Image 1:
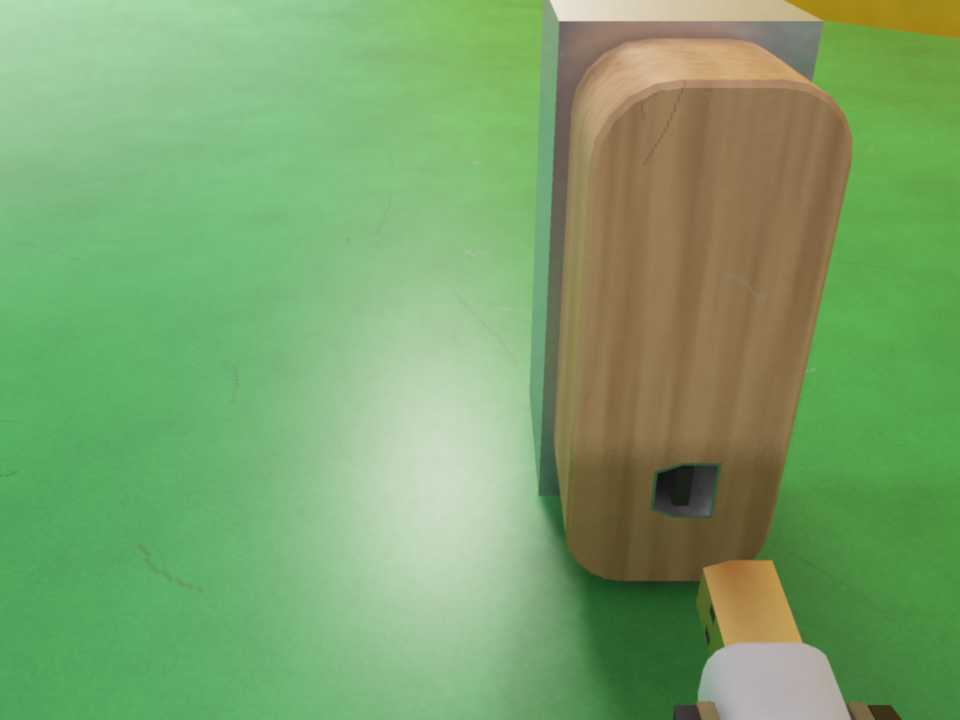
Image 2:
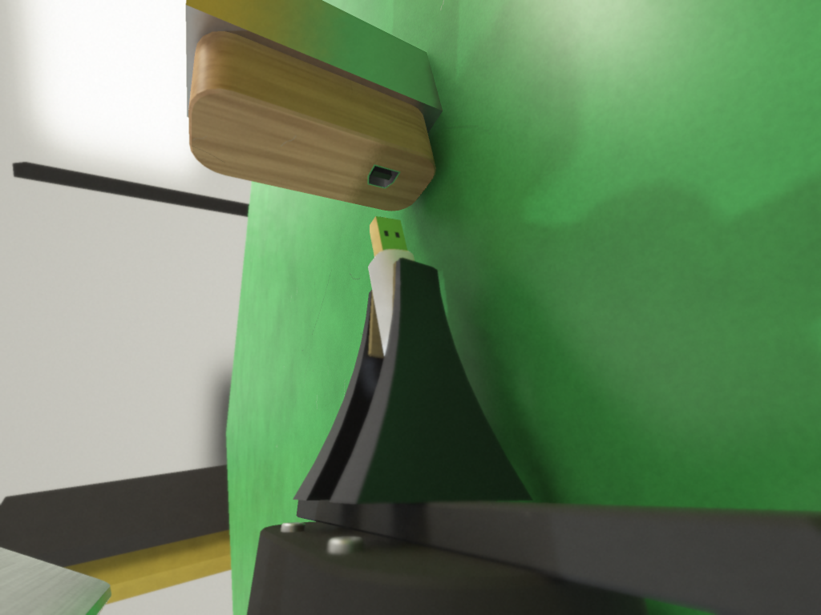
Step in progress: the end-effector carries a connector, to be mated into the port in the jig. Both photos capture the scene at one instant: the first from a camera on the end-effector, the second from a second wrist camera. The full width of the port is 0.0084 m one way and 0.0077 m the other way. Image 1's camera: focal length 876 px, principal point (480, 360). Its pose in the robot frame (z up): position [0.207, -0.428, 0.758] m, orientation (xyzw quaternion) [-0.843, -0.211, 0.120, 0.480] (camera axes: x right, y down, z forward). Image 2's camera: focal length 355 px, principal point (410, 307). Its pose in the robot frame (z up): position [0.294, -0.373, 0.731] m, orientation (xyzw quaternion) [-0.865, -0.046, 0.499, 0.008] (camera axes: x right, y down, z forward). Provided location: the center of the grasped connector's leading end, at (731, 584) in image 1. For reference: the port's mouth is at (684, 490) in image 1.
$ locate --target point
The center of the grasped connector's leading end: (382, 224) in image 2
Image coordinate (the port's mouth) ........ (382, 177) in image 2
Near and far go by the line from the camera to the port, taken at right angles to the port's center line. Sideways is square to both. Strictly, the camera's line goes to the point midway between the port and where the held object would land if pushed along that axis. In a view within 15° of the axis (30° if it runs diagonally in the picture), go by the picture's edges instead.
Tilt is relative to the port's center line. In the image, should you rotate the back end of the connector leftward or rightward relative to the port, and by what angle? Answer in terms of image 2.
Leftward, 3°
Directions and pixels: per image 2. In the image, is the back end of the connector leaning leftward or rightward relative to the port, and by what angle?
Rightward, 3°
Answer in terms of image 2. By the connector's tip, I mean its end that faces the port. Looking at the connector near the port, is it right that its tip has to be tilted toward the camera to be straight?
No
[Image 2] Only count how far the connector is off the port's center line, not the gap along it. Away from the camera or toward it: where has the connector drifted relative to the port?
Toward it
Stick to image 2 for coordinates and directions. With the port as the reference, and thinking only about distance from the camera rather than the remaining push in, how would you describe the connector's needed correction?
Further from the camera
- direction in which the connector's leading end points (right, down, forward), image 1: [0.00, -0.55, 0.83]
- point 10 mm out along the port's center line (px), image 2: (386, 202)
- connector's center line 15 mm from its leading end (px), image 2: (392, 269)
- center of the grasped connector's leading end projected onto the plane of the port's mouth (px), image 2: (374, 173)
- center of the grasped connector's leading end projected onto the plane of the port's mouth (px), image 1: (694, 473)
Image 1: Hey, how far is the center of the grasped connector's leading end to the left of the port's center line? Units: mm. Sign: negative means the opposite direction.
-1.9
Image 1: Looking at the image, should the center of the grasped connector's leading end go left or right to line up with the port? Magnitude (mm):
left, 1.9 mm
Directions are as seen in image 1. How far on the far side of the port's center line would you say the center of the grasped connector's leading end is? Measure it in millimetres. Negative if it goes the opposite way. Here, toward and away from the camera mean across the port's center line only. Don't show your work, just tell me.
-2.4
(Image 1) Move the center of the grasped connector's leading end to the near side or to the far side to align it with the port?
far side
